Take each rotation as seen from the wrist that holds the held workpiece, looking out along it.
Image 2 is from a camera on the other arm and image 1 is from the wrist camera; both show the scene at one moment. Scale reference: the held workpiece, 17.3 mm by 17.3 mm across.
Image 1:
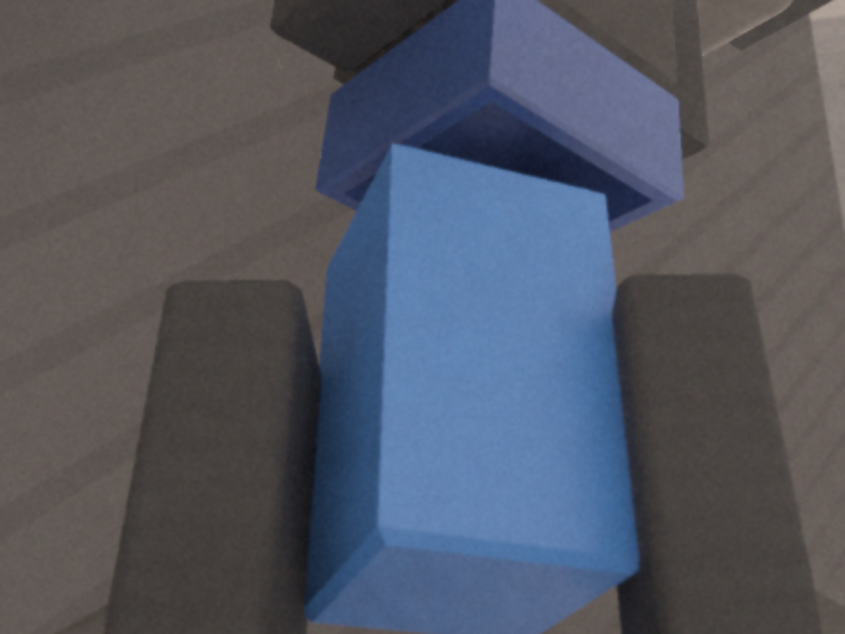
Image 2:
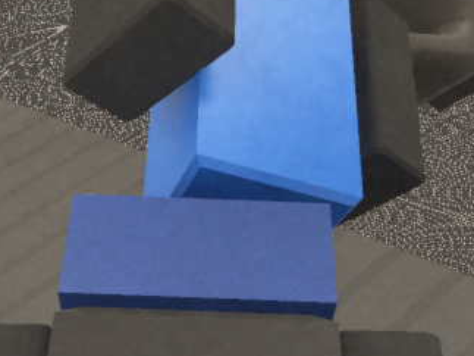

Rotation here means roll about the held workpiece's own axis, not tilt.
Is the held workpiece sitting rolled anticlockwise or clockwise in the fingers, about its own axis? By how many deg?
clockwise, 21.8°
